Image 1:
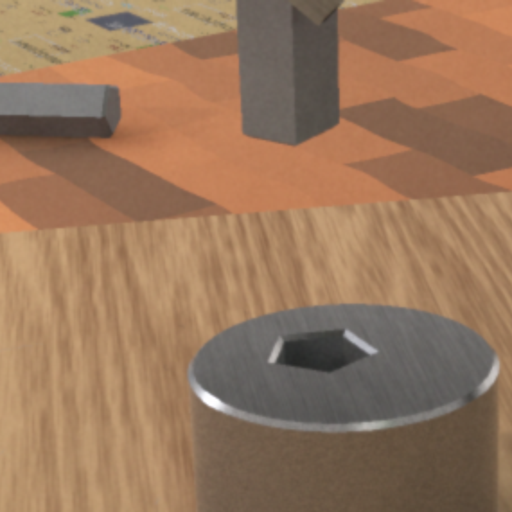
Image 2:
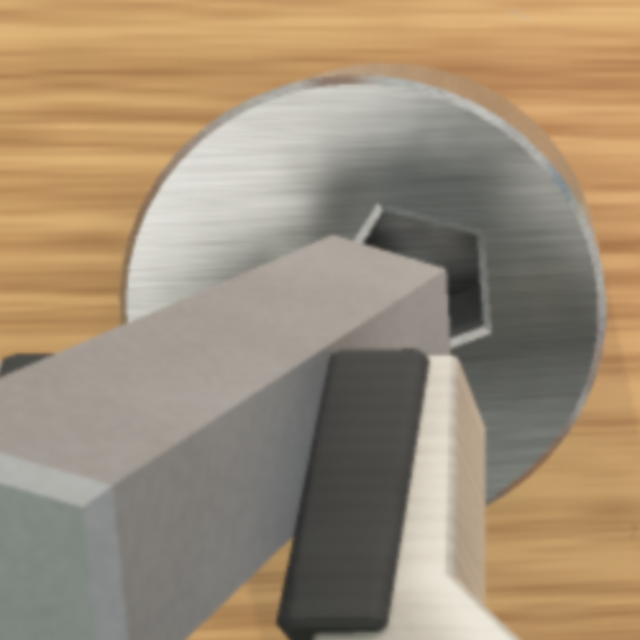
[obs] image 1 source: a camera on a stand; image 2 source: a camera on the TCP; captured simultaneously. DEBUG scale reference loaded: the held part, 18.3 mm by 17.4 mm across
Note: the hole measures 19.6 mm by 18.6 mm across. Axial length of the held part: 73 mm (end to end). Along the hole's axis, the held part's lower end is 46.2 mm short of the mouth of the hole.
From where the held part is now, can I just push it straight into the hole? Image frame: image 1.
No. Swing the held part's rear end 10.1 deg to the far side, pivoting on its leading end. Move the held part 5 mm right. Then guide it straight in.
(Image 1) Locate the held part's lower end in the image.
(288, 126)
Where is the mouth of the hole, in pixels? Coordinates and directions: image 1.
(320, 349)
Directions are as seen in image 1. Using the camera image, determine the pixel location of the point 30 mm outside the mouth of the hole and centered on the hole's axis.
(315, 206)
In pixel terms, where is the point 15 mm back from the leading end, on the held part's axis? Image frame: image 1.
(286, 53)
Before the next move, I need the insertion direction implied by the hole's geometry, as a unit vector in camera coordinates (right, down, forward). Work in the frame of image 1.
[0.08, 0.90, 0.43]
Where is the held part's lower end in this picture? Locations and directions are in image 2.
(372, 325)
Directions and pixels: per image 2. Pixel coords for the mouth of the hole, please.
(413, 286)
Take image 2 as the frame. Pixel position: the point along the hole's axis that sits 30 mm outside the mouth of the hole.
(391, 335)
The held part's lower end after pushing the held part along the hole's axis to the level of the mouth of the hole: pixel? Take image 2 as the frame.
(412, 250)
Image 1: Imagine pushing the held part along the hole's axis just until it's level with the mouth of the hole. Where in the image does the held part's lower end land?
(297, 351)
